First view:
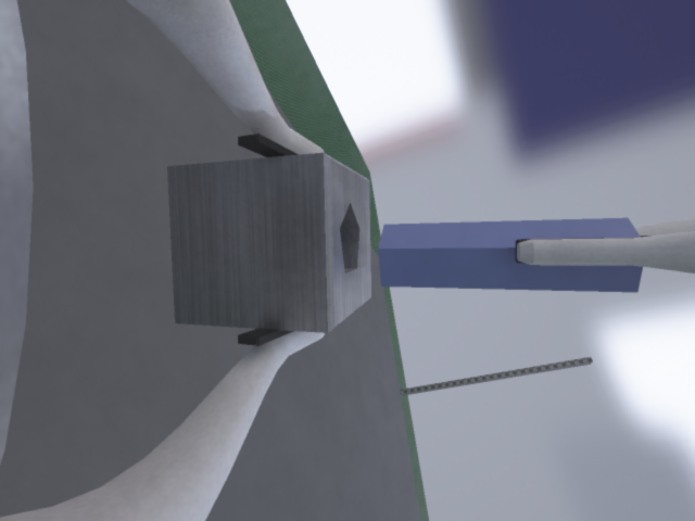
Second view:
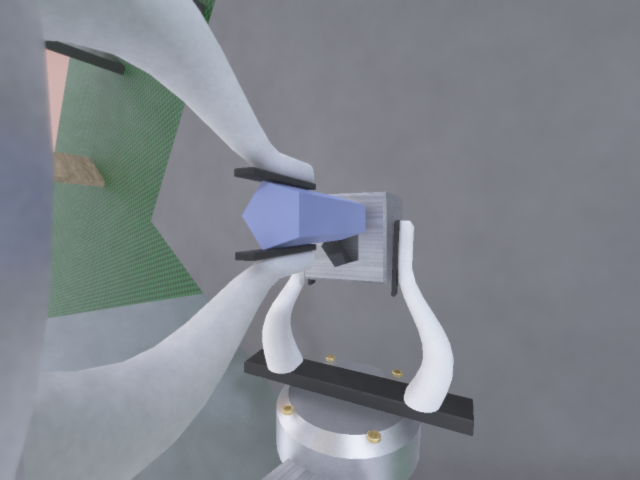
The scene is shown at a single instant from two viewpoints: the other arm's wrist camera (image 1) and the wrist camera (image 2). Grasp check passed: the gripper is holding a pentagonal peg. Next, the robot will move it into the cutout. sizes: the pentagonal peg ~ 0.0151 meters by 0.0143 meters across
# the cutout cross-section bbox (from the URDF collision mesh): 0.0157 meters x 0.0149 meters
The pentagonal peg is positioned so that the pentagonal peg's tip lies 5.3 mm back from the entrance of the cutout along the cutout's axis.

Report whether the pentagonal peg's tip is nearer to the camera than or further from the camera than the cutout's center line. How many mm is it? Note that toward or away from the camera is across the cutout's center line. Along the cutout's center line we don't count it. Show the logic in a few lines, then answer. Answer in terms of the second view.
The second view: leading end at [347, 218], cutout at [341, 246]
The first view: leading end at [384, 257], cutout at [351, 240]
Let g be the gap along the axis, d the offset away from the second view's camera, and s the offset downward in the second view
s ≈ -10.0 mm
In the second view it looks -4.1 mm out along the axis: 0.35 g + 0.93 d + 0.11 s = -4.1
In the first view it looks 8.0 mm out along the axis: 0.96 g - 0.03 d - 0.28 s = 8.0
Solving: g = 5.3 mm, d = -5.2 mm
Answer: 5.2 mm nearer
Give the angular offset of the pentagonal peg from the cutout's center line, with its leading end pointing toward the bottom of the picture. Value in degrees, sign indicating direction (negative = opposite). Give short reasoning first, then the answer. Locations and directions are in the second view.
Leading end at [347, 218]
30 mm back along its center line: [311, 216]
If it were straight, that would be at [311, 216]
The difference has a component of 0.0 px toward the bottom of the picture
At about 3.72 px/mm, that's 0.0 / 3.72 = 0.0 mm
Its tail end leans asin(0.0 / 30) = 0° that way
Answer: 0
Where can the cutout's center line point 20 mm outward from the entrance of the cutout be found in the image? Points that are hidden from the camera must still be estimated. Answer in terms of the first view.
[446, 239]
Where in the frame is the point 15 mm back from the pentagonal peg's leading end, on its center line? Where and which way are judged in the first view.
[449, 257]
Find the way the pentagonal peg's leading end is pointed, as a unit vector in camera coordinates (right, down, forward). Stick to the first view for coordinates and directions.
[-0.96, 0.00, 0.28]
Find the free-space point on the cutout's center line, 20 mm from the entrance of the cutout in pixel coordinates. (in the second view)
[319, 250]
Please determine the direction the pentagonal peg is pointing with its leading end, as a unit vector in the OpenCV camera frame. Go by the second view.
[0.40, -0.02, 0.92]
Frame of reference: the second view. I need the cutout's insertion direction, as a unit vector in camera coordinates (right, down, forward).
[0.40, -0.02, 0.92]
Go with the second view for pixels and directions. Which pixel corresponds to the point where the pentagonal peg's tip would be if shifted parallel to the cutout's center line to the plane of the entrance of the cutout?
[352, 218]
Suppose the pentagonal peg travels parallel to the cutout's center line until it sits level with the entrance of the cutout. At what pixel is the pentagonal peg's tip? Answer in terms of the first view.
[363, 257]
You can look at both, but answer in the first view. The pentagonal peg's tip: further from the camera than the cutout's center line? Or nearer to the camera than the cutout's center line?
Further
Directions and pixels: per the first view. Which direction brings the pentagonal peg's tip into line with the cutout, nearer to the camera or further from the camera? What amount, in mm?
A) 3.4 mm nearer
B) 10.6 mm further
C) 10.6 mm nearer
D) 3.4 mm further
C
